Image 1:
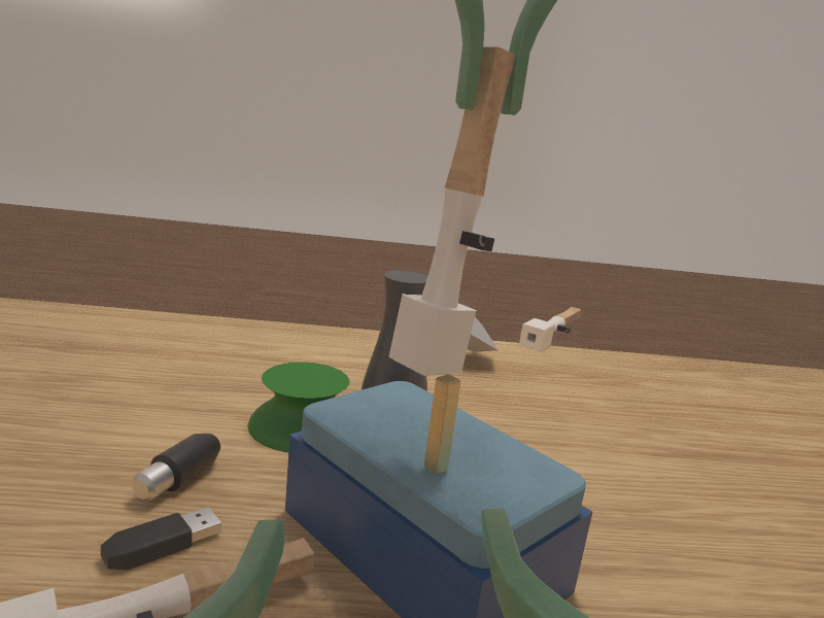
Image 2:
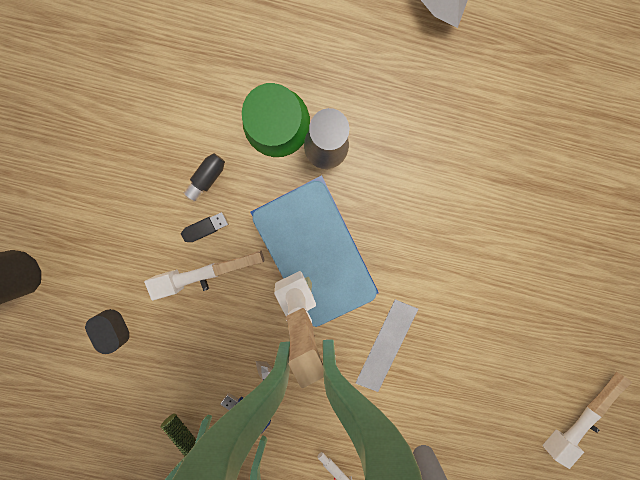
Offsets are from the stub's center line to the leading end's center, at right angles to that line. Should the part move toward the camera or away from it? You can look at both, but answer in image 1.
toward

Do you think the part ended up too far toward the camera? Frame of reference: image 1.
No

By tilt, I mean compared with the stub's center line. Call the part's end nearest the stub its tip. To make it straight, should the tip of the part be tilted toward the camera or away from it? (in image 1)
The tip should be tilted 6.2° away from the camera.

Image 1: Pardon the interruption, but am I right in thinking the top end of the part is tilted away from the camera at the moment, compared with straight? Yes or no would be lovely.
Yes

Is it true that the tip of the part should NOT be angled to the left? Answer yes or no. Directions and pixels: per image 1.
yes

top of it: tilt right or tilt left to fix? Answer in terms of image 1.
left

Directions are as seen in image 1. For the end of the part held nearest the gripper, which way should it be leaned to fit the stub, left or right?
left

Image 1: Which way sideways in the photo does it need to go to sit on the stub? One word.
right
